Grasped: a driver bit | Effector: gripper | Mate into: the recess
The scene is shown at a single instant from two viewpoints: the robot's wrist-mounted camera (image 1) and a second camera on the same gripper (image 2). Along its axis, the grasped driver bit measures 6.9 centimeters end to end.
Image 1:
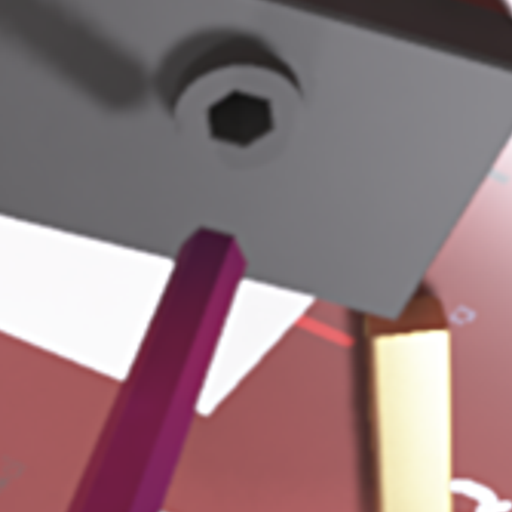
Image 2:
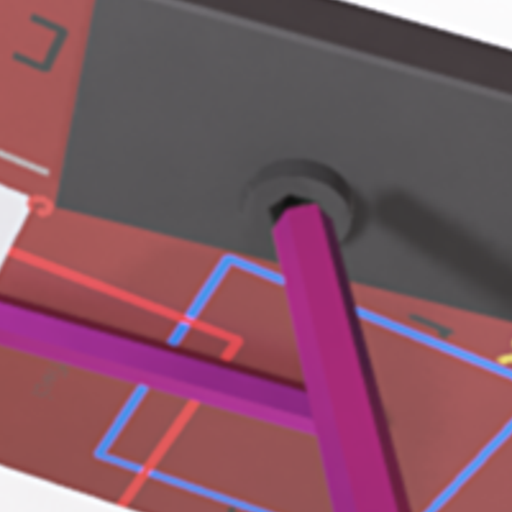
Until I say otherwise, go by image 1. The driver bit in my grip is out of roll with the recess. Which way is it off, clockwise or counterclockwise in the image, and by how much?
Counterclockwise, by 16°.
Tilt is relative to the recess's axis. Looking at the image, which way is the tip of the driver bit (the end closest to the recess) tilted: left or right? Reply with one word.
right
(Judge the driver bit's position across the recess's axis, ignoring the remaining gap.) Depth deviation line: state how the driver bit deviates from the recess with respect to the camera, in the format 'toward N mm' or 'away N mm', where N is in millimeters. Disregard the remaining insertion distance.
away 9.2 mm
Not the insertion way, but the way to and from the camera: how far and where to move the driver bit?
9.2 mm closer to the camera
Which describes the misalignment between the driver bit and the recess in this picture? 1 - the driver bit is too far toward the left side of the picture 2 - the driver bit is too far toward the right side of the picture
1
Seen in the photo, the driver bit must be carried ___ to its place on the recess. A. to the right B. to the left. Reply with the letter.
A
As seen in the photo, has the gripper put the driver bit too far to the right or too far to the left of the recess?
It has put it too far to the left.
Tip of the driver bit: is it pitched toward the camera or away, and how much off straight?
Away, 9°
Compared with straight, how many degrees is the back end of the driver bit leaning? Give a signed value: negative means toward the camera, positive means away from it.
-9°
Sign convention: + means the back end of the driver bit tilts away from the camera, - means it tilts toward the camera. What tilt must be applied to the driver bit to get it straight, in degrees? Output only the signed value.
+9
